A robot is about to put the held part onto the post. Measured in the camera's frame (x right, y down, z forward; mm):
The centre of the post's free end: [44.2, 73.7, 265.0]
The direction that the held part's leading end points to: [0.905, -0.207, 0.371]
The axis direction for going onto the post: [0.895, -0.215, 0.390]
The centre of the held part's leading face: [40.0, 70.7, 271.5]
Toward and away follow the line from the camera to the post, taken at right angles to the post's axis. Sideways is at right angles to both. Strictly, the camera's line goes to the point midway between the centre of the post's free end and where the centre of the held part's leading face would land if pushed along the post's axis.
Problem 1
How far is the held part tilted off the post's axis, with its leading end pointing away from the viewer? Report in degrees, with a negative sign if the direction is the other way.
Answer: -1
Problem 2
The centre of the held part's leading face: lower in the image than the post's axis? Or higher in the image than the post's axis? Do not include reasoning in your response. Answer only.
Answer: higher
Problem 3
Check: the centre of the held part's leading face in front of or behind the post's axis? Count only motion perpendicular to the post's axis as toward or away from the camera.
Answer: behind
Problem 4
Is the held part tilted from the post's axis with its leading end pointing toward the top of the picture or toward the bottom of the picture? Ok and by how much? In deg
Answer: down, 1°
